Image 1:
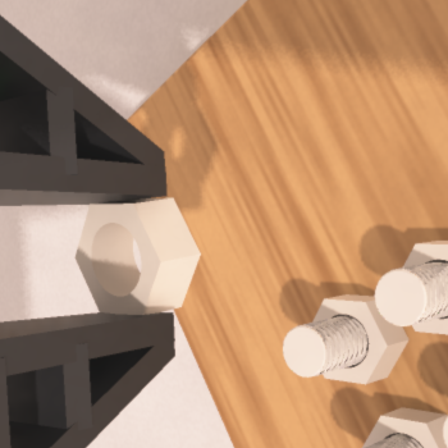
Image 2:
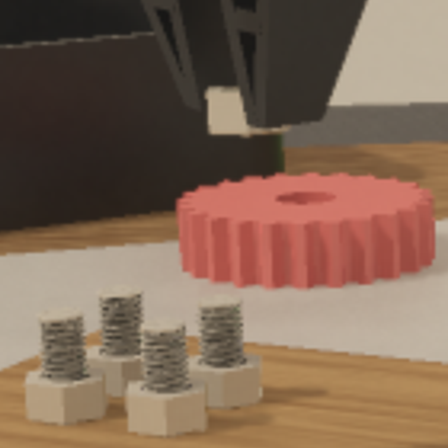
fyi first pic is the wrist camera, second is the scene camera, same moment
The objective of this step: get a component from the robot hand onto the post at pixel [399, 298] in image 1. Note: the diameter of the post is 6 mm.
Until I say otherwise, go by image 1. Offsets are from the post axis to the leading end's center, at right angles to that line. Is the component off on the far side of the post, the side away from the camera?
Yes
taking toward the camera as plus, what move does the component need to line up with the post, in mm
+8.9 mm
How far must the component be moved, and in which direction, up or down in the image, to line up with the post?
8.0 mm down
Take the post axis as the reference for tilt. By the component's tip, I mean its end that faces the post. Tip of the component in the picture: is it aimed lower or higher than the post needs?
higher
